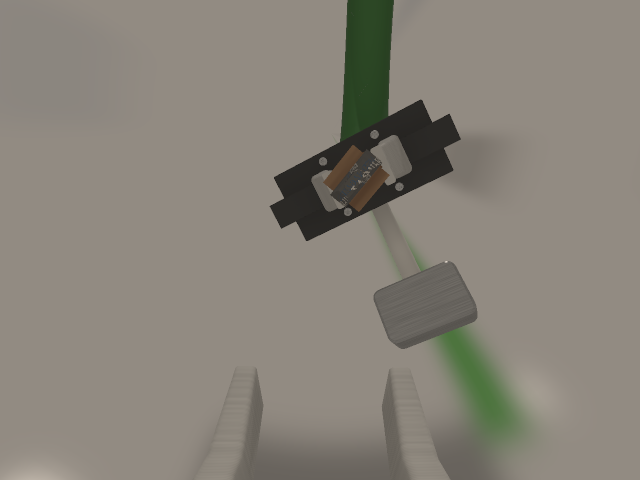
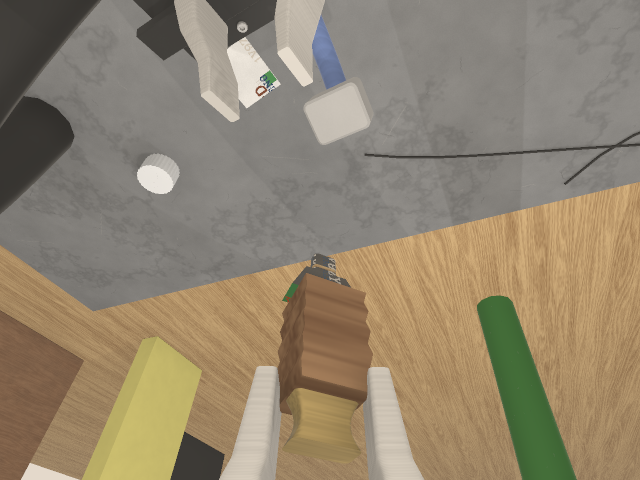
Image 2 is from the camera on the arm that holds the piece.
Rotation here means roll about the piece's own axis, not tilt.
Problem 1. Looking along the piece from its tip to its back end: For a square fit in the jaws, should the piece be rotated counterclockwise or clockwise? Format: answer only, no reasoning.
clockwise

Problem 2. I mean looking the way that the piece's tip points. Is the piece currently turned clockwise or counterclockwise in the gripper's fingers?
clockwise
